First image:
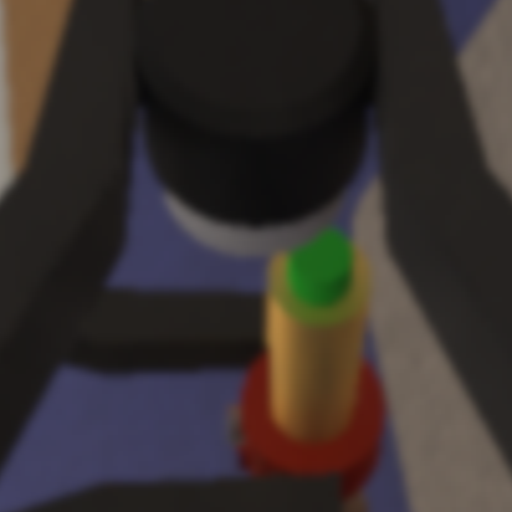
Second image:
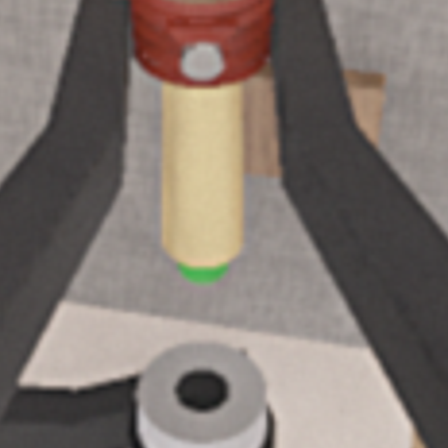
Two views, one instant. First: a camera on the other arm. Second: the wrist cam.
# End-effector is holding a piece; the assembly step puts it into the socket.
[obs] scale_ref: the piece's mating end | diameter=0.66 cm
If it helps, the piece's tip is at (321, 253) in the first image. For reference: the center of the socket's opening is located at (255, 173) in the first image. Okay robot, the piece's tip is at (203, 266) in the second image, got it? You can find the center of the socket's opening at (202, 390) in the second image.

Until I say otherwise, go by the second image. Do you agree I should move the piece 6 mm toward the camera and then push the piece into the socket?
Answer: Yes. It's already straight, so go ahead.
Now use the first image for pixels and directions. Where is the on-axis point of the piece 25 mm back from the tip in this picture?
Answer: (315, 364)
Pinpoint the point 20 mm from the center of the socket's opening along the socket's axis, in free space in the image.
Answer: (255, 276)
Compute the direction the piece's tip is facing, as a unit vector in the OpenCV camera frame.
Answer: [0.00, -0.63, -0.77]
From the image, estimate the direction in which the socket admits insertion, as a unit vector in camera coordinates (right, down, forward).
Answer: [0.00, -0.63, -0.77]
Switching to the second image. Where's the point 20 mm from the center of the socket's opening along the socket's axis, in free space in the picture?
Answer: (201, 280)
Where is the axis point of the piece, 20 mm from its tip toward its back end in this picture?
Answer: (202, 148)
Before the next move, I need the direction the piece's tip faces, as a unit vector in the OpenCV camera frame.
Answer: [0.01, 0.86, 0.52]
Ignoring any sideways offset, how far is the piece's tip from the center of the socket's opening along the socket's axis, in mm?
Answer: 16 mm
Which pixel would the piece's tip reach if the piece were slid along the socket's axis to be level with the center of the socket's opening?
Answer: (203, 352)
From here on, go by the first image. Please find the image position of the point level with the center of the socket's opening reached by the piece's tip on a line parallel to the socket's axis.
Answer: (326, 168)
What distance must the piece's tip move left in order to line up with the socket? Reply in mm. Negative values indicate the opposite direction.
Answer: 6
